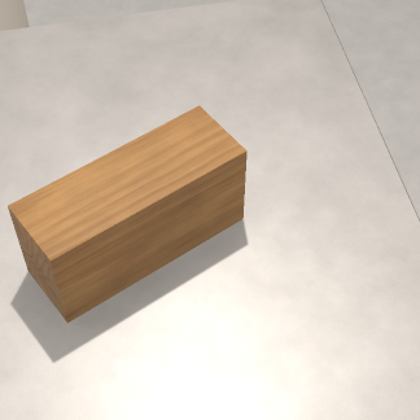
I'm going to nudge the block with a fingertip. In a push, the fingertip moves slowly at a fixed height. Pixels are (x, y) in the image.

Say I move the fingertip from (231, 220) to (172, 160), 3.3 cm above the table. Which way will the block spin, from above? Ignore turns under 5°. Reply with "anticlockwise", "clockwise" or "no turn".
anticlockwise
